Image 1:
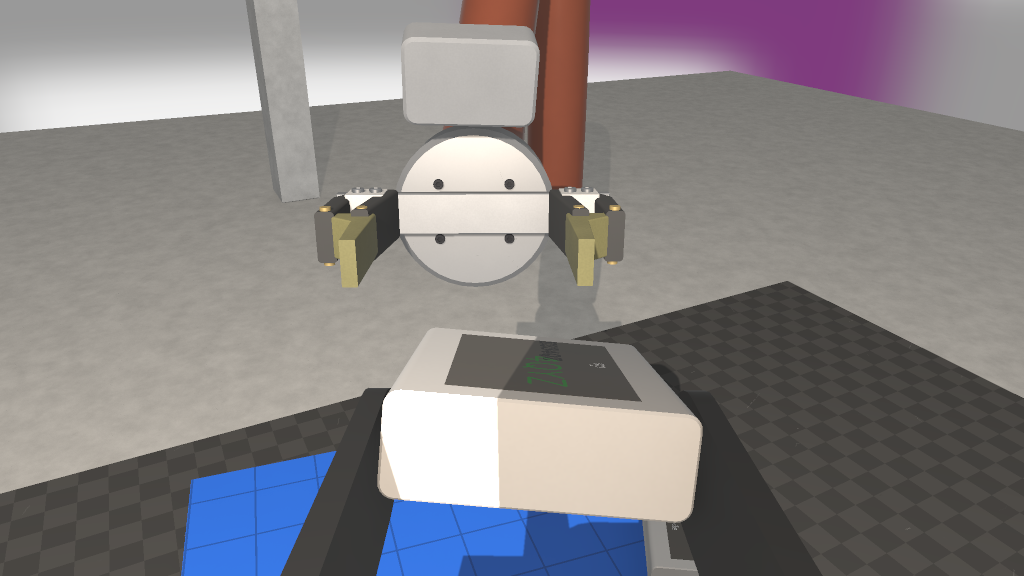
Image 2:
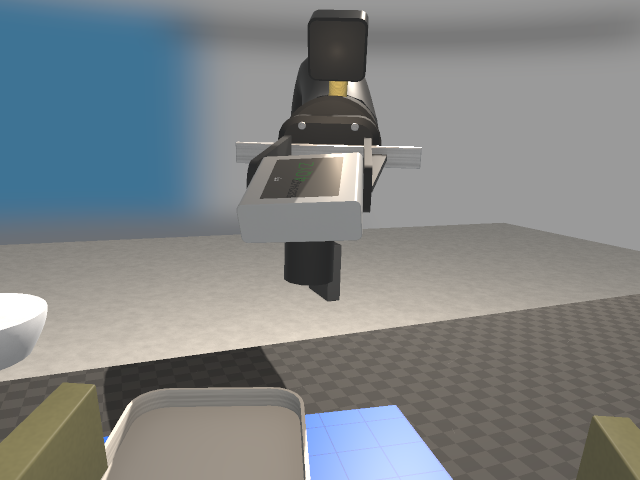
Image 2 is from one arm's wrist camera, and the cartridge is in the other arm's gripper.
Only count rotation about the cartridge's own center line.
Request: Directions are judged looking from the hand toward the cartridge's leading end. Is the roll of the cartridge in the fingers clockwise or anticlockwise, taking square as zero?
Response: Clockwise
